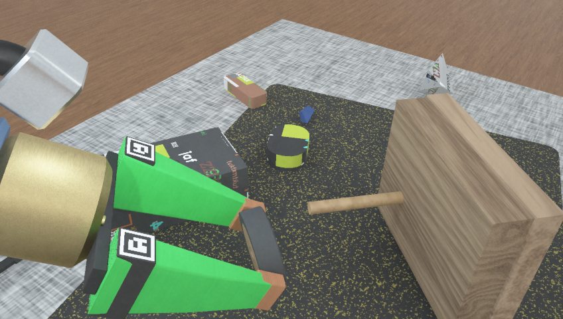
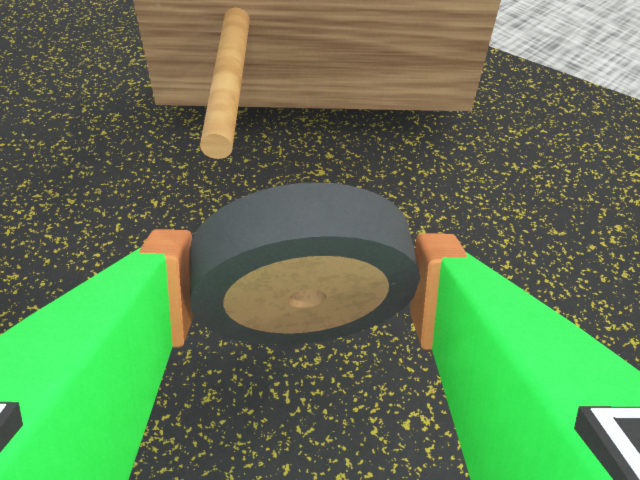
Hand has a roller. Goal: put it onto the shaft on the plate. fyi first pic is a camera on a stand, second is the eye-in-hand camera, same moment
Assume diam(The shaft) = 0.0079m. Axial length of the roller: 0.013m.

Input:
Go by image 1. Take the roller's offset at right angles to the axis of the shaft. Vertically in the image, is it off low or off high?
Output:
Low
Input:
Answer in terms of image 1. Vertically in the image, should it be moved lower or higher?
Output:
Higher
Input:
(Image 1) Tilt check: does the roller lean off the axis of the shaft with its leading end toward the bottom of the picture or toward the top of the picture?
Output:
Up
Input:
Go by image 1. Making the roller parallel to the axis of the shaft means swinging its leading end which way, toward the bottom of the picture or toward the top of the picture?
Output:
Down
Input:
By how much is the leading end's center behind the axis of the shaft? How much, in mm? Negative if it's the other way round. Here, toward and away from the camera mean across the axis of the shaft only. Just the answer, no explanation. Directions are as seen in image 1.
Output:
-10
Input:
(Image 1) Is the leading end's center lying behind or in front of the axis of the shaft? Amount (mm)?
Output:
10 mm in front
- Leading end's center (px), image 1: x=273, y=245
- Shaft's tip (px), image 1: x=309, y=208
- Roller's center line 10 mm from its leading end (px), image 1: x=256, y=251
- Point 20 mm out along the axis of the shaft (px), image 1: x=277, y=212
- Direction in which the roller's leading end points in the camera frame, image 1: [0.94, -0.29, 0.18]
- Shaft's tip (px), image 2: x=216, y=146
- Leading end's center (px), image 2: x=300, y=247
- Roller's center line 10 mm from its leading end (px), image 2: x=305, y=286
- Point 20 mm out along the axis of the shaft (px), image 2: x=206, y=205
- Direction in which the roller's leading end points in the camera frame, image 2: [-0.12, -0.84, 0.53]
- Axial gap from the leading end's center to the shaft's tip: 27 mm
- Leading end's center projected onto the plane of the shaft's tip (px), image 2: x=302, y=167
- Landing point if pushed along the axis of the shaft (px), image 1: x=317, y=240
